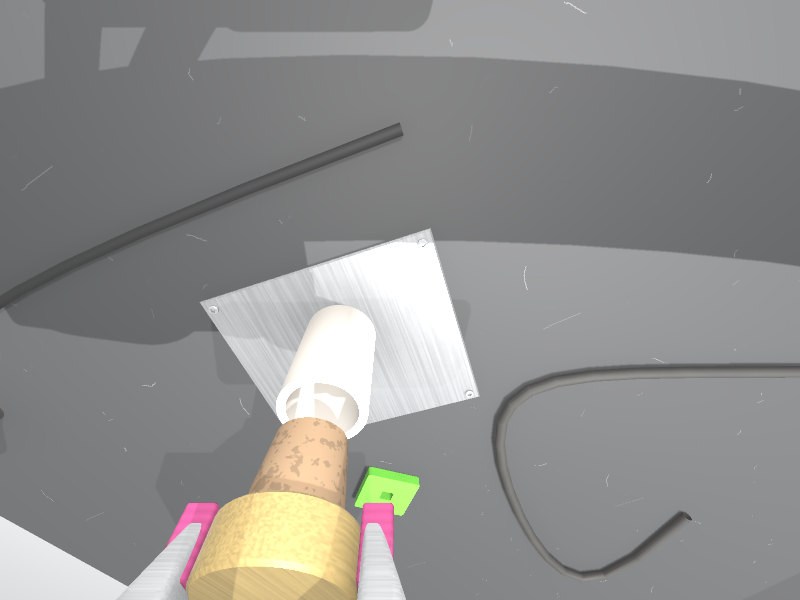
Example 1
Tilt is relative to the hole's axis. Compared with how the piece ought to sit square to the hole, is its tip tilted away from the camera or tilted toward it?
Toward it
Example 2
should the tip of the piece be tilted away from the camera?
yes
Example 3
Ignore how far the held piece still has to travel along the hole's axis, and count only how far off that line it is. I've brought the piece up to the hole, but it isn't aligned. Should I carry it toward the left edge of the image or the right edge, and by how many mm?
The right edge, 0.9 mm
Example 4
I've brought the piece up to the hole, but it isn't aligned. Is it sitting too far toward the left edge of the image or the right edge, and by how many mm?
The left edge, 0.9 mm
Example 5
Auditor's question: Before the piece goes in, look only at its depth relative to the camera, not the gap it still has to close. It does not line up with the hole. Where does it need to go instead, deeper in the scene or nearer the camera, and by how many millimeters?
Deeper in the scene, 3.9 mm
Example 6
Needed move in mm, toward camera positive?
-3.9 mm
